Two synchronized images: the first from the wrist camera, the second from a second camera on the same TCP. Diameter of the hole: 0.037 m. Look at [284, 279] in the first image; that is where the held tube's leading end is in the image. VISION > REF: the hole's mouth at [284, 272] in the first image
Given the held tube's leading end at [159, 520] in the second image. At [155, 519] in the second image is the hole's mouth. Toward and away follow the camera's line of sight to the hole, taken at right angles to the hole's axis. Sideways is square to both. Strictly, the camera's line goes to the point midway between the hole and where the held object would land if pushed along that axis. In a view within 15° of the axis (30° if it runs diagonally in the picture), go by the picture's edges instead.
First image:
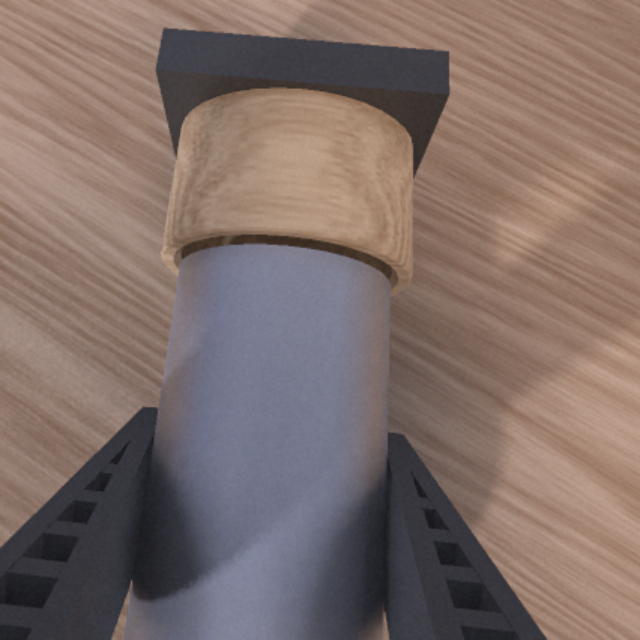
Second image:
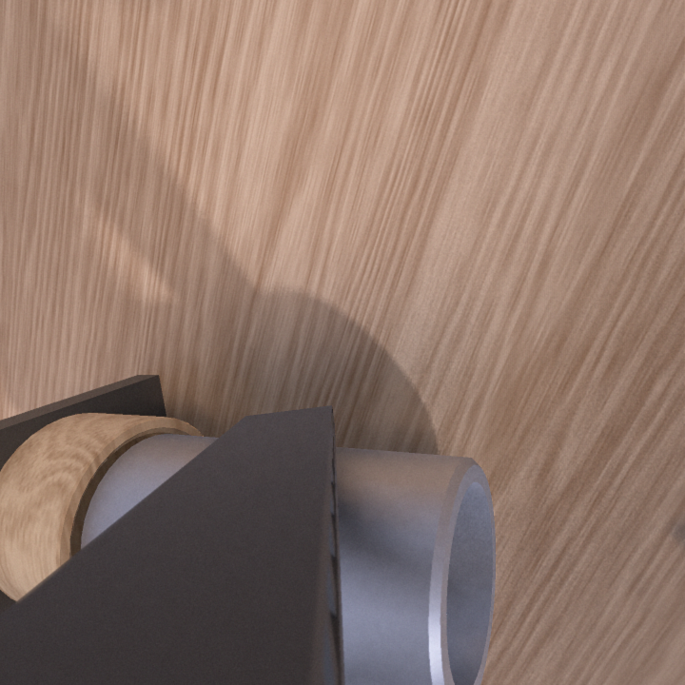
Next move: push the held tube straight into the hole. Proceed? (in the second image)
Yes. It's lined up and straight, so push it straight in.
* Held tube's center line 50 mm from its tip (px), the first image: [255, 621]
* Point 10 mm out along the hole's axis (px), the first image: [279, 331]
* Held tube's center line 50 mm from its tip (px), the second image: [372, 561]
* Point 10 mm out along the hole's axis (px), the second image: [190, 526]
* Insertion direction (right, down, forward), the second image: [-0.88, 0.03, 0.47]
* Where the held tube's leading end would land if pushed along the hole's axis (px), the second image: [156, 519]
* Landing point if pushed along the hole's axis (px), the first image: [284, 273]
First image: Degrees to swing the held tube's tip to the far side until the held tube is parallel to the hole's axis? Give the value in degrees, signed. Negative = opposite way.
0
